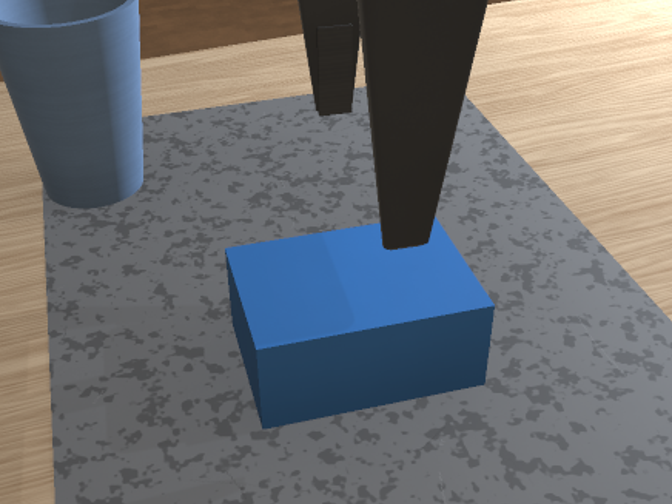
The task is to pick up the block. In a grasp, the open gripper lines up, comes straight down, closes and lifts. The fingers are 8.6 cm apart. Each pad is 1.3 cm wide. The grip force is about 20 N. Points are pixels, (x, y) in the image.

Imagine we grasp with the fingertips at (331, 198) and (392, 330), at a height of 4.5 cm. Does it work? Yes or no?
No
